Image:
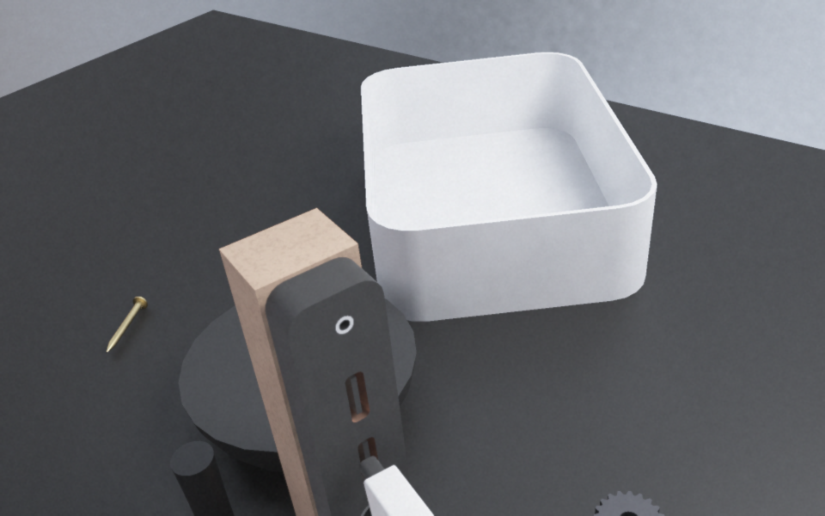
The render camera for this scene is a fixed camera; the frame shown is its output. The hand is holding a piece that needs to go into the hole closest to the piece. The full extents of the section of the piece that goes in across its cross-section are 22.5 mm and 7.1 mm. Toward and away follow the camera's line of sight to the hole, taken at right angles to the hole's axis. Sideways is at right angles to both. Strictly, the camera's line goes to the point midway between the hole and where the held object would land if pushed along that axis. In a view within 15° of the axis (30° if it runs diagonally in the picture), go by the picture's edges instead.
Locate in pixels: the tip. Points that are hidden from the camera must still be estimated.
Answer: [371, 480]
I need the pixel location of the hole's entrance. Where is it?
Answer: [369, 459]
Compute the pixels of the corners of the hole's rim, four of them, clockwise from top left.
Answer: [356, 444], [374, 434], [380, 473], [364, 483]
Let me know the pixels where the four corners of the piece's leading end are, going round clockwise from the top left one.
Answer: [357, 462], [374, 453], [385, 496], [368, 505]
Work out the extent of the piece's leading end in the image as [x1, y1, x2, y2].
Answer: [357, 453, 385, 505]
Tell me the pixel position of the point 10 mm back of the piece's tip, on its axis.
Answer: [383, 497]
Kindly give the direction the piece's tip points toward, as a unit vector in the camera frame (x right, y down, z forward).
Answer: [-0.48, -0.39, 0.79]
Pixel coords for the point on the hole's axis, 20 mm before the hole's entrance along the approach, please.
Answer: [398, 495]
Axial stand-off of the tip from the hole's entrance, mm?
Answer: 8 mm
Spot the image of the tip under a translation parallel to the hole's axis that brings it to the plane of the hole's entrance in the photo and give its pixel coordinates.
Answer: [361, 466]
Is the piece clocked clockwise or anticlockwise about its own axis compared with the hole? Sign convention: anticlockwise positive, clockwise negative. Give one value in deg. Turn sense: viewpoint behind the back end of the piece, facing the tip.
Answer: 0.0
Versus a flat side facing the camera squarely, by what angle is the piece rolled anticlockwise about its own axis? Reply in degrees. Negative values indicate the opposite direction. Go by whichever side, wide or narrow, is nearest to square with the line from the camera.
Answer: -15.2
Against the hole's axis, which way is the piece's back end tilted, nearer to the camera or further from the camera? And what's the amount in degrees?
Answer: 8.1 deg nearer
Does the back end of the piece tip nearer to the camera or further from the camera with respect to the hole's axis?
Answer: nearer
